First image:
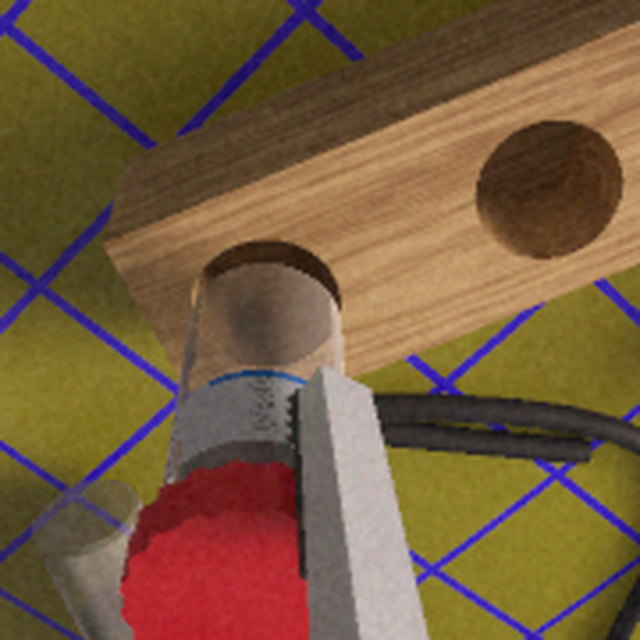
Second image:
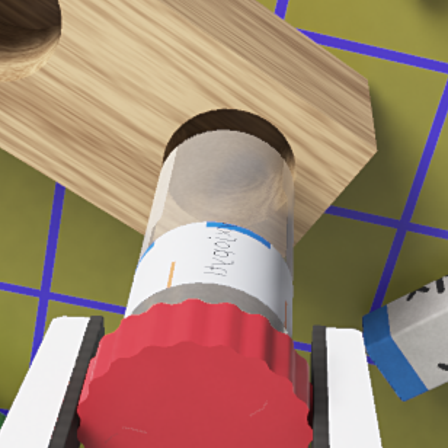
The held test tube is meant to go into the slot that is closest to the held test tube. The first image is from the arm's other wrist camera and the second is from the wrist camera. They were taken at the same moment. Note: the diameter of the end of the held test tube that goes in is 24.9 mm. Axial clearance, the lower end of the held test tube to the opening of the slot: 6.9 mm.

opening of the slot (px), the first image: [266, 305]
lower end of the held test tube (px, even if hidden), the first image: [265, 326]
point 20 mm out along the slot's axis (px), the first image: [267, 372]
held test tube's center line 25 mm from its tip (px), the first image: [261, 415]
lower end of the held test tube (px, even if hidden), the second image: [226, 188]
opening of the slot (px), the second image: [229, 170]
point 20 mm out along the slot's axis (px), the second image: [221, 223]
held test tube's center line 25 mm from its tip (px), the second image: [216, 265]
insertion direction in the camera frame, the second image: [0.02, -0.49, 0.87]
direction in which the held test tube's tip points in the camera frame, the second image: [0.02, -0.52, 0.85]
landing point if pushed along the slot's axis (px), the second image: [229, 171]
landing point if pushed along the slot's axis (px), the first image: [265, 305]
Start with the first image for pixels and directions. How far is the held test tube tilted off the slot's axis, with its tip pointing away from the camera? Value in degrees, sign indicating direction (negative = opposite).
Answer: 1
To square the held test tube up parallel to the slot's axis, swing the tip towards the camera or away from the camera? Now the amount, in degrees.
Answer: 1° towards
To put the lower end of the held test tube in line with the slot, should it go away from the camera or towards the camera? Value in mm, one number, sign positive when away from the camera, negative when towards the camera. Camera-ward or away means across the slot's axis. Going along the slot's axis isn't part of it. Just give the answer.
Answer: 0
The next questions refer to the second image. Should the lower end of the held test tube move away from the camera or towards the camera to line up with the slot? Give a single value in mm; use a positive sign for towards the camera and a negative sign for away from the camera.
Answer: 0
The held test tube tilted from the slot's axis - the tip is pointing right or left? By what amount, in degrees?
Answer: 0°
